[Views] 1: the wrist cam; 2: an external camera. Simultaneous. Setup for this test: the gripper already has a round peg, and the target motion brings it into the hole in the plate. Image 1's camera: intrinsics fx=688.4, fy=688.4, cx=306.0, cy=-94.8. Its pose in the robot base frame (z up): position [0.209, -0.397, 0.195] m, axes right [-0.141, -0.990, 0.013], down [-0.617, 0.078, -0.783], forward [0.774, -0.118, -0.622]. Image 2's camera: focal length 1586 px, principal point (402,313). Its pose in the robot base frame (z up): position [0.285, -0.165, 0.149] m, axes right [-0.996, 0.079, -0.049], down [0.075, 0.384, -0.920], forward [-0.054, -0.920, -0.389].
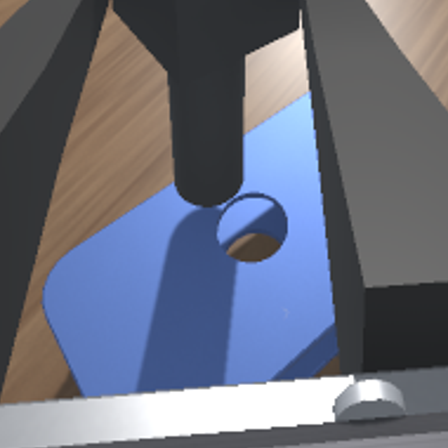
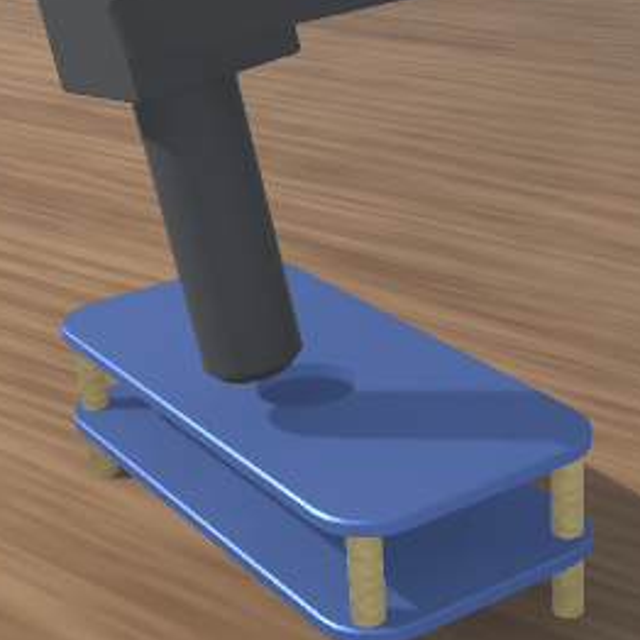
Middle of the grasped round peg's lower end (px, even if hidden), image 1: (209,183)
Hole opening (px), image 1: (252,226)
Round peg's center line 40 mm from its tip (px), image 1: (205,48)
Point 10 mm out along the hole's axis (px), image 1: (250,203)
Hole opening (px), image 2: (306,384)
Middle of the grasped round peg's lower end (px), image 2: (256,367)
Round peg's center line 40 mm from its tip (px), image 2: (192,118)
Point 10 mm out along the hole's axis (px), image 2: (301,327)
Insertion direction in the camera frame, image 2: [0.05, 0.92, 0.39]
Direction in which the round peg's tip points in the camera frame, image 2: [0.20, 0.92, 0.34]
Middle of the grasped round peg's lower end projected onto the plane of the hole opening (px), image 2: (260,412)
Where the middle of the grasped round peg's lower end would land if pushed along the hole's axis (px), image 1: (212,200)
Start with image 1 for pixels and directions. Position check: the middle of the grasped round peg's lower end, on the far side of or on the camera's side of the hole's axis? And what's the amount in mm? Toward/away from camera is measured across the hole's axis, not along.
Far side, 8 mm
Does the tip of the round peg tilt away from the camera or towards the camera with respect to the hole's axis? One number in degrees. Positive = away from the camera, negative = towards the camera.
-8.5
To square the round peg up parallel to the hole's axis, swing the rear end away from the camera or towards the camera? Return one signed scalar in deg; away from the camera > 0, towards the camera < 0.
-8.5
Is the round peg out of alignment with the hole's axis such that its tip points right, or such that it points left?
Left
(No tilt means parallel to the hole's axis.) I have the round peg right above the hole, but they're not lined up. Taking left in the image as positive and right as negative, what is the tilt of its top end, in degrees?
-3.8°
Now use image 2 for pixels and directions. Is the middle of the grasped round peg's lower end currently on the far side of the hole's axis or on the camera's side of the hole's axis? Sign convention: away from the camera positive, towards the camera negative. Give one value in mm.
-9
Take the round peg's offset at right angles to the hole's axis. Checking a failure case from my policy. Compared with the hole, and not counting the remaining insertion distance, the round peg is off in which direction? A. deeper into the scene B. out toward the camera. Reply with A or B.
B
